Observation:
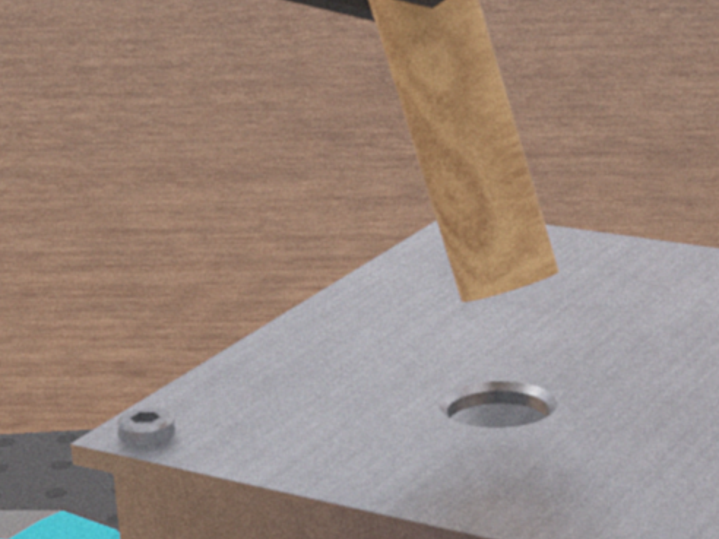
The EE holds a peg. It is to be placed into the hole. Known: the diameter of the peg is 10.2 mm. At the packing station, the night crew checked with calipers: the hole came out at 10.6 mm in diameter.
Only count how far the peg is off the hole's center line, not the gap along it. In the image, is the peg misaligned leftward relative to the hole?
No
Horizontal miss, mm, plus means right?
1.3 mm
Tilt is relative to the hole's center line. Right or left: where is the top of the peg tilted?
left
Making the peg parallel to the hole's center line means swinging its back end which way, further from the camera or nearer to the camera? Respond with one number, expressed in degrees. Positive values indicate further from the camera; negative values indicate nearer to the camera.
-15
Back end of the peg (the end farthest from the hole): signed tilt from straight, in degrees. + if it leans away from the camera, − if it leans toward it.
15°
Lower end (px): [510, 286]
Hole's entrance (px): [498, 403]
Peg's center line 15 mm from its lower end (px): [466, 142]
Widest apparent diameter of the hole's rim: 103 px
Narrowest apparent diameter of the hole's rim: 41 px
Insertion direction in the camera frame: [0.05, 0.90, 0.43]
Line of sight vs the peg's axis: 85 degrees
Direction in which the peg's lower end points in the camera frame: [0.30, 0.94, 0.15]
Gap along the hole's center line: 12.7 mm
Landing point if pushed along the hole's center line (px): [510, 403]
